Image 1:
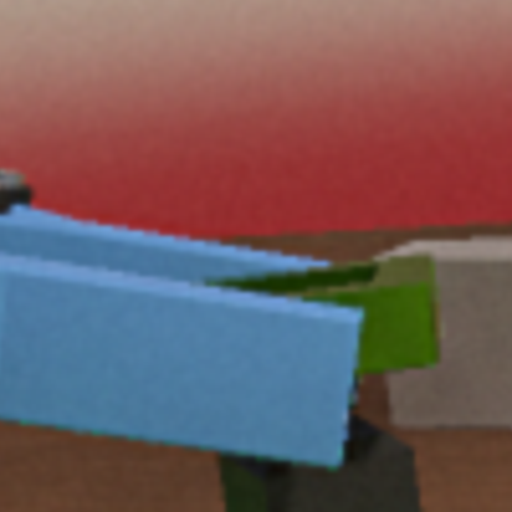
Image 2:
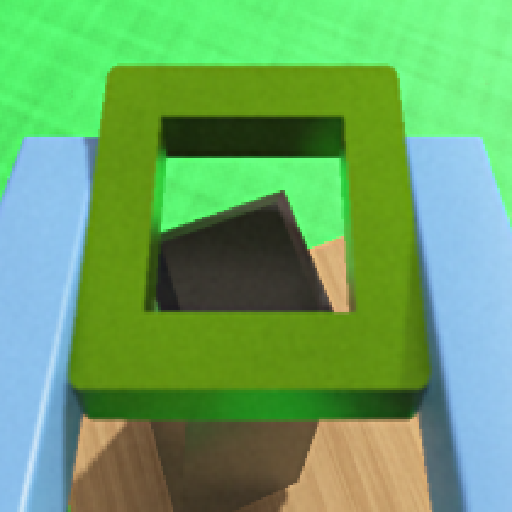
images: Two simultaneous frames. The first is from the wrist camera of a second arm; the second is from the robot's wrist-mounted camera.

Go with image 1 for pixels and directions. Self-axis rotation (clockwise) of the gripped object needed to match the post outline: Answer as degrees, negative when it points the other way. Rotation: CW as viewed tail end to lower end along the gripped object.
-21
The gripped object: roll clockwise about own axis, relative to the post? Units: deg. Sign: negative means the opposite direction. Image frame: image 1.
+21
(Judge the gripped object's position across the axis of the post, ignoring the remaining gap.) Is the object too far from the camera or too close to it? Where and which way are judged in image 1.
Too close to the camera, by 1 mm.
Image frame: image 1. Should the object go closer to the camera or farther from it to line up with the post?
Farther
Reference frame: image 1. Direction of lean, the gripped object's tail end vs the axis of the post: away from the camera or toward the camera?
away
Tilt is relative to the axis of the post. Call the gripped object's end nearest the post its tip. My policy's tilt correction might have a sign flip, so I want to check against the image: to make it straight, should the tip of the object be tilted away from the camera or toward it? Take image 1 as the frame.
The tip should be tilted away from the camera.
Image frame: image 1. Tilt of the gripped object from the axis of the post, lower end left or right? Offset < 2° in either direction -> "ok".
ok
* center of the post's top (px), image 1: (311, 433)
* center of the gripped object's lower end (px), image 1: (303, 363)
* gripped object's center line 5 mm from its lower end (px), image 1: (296, 320)
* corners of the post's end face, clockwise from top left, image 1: (234, 433), (348, 411), (389, 432), (271, 456)
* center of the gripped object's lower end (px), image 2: (252, 246)
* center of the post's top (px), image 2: (240, 282)
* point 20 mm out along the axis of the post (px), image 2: (251, 198)
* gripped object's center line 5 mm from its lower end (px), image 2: (251, 226)
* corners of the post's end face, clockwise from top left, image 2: (160, 242), (276, 202), (324, 323), (199, 373)
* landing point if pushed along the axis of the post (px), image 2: (247, 279)
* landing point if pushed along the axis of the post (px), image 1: (313, 434)
